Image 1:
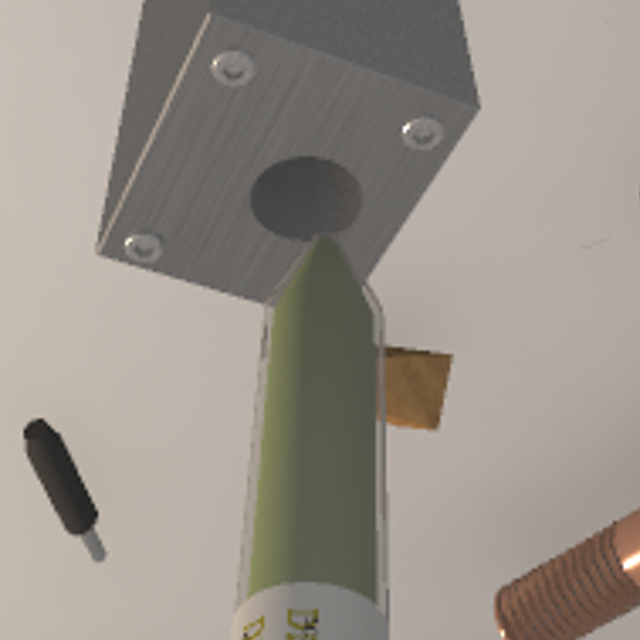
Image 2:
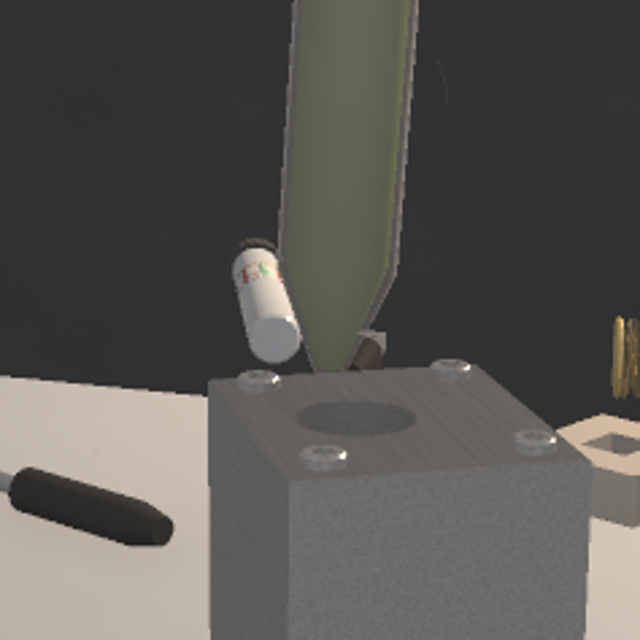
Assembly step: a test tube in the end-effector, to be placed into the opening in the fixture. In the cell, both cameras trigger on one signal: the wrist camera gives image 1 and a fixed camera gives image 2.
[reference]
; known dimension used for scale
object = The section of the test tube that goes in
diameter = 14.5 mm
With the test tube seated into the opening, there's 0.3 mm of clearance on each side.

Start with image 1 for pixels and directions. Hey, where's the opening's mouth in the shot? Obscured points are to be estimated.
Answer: (306, 200)
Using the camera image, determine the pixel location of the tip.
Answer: (326, 242)
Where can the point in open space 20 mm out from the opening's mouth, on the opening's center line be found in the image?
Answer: (307, 316)
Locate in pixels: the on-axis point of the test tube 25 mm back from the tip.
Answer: (320, 396)
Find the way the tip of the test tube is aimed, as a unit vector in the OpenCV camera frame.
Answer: [0.05, -0.53, 0.85]
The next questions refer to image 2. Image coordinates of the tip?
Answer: (329, 373)
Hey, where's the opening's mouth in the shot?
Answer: (355, 417)
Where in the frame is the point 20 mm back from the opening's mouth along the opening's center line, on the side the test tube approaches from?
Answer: (357, 259)
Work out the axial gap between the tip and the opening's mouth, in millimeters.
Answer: 5.7
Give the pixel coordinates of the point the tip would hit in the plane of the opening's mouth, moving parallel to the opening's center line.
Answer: (328, 417)
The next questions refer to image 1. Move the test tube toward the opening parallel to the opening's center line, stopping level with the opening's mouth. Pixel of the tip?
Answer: (325, 211)
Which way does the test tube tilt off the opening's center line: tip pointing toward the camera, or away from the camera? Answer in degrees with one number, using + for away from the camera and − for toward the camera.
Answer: 2.3
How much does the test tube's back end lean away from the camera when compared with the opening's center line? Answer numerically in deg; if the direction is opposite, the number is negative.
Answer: -2.3
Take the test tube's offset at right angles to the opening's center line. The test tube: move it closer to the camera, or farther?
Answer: Closer
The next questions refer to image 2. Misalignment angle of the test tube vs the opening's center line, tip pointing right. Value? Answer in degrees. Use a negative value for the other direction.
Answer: -3.6
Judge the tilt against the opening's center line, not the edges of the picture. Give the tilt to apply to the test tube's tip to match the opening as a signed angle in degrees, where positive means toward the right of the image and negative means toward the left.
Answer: +3.6°
